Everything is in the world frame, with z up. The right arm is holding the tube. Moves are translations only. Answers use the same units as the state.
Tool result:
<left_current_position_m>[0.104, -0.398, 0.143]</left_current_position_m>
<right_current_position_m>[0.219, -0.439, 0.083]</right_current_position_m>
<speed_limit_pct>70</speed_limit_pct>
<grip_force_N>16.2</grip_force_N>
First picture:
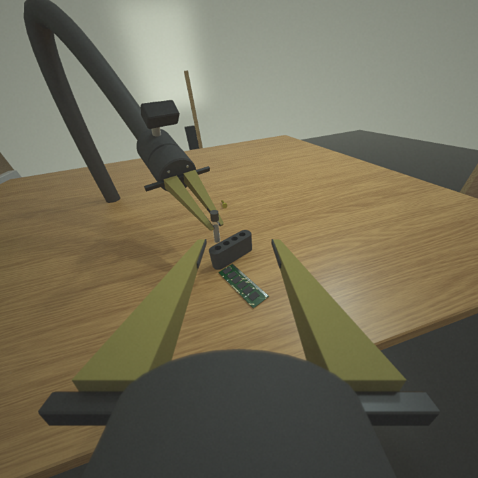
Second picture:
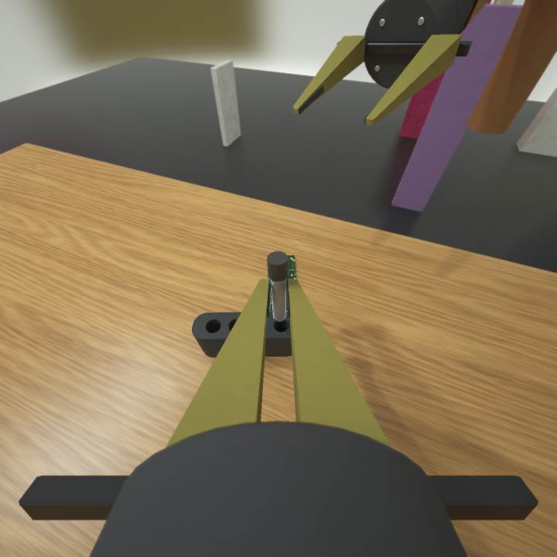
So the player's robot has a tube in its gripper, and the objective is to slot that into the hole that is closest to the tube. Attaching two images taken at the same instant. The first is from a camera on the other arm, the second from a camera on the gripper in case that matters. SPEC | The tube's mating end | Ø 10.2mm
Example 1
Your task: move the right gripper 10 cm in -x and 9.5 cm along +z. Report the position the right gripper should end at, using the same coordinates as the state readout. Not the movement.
[0.119, -0.439, 0.178]
